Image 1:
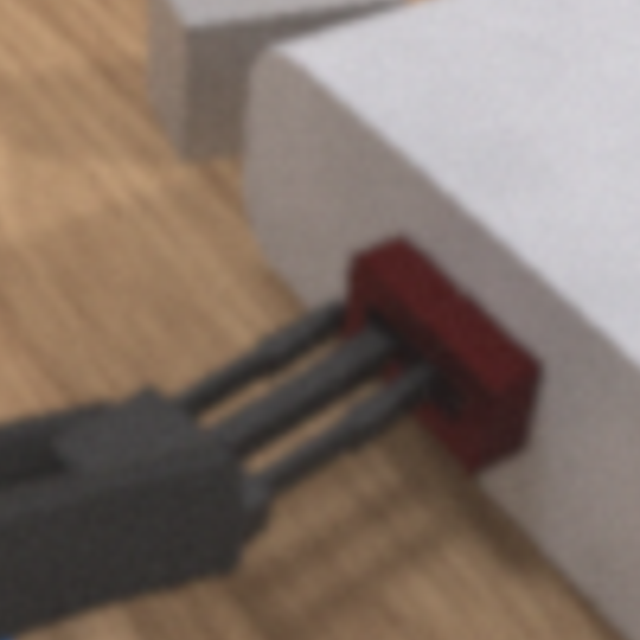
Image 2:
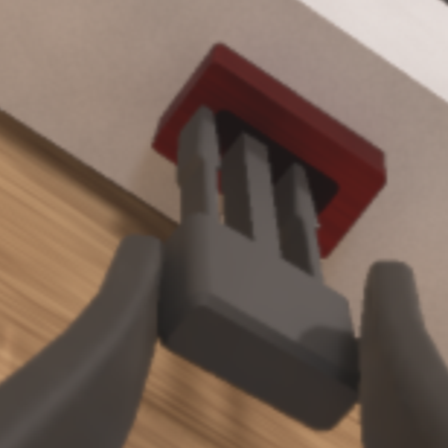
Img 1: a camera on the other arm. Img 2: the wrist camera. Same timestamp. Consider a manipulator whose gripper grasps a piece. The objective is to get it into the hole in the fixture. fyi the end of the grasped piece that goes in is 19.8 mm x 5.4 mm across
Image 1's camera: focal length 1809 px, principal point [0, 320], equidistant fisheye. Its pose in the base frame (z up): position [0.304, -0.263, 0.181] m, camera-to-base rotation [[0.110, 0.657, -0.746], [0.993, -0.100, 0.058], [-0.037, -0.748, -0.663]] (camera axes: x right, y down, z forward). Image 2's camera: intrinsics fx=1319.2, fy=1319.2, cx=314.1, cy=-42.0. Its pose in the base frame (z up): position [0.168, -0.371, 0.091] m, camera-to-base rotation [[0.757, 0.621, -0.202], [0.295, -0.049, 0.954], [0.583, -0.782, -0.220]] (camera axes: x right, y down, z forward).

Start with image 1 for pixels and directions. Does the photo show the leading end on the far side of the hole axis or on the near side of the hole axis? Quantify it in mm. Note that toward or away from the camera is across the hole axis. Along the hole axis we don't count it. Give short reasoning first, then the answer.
Image 1: leading end at [381, 348], hole at [411, 363]
Image 2: leading end at [242, 151], hole at [269, 163]
Let g be the gap along the axis, d the offset away from image 1's camera, and s the offset downward in image 1
s ≈ -3.2 mm
In image 1 it looks 2.8 mm out along the axis: 0.86 g + 0.5 d = 2.8
In image 2 it looks -3.9 mm across the axis (right is positive): -0.94 d + 0.35 s = -3.9
Solving: g = 1.5 mm, d = 3.0 mm
=> Far side, 3.0 mm
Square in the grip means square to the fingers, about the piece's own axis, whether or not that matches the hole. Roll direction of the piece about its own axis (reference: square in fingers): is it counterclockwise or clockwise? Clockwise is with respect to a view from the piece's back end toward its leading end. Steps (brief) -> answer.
Across its leading end, its midline runs from [334, 311] to [430, 387]
Square in the fingers, that would run from [338, 342] to [427, 355]
So it's rolled about 32° clockwise
=> Clockwise
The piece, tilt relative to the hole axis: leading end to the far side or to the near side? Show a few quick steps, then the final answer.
If it were straight, the piece would be seen about 60° from end-on
It's seen about 56° from end-on
Its back end leans 60 - 56 = 4° to the near side, so its leading end points to the far side
=> Far side
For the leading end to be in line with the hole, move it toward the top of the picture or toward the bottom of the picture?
Down
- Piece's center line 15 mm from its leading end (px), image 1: [296, 401]
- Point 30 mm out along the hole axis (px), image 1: [213, 447]
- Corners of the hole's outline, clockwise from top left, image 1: [367, 298], [464, 394], [457, 431], [362, 334]
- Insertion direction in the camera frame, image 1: [0.89, -0.33, 0.32]
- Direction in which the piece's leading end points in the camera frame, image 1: [0.81, -0.43, 0.40]
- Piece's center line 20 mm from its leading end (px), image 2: [250, 233]
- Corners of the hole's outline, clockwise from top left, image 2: [221, 105], [343, 185], [316, 219], [195, 140]
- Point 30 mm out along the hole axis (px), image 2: [259, 268]
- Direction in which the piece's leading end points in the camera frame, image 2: [-0.10, -0.37, 0.92]
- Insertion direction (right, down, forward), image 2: [0.01, -0.27, 0.96]
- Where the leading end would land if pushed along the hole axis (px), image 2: [243, 147]
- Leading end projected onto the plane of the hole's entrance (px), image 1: [391, 344]
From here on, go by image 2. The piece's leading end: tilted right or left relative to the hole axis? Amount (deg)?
Left, 7 deg
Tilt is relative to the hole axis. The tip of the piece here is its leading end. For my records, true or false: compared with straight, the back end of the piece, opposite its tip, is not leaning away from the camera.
False
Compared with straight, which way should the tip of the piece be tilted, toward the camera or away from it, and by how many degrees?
Away from the camera, 6°
